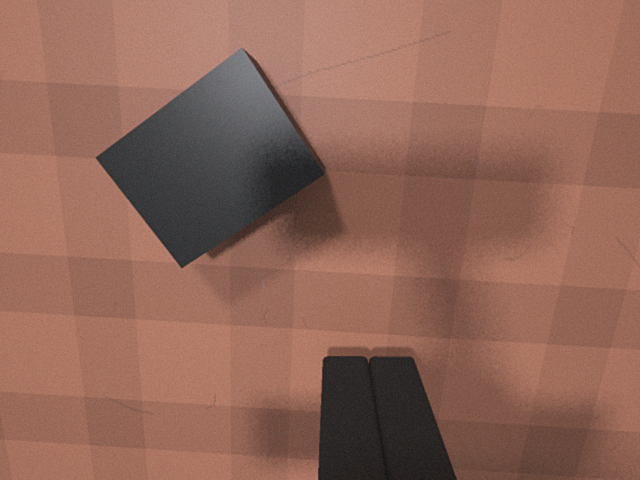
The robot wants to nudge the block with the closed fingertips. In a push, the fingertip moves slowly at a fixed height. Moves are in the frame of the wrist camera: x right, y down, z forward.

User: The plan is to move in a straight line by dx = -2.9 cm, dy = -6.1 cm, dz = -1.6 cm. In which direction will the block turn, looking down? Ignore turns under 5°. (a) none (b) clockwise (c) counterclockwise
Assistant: c

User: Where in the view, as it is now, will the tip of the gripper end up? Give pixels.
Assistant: [256, 142]

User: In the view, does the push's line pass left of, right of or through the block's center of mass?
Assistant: Right of it
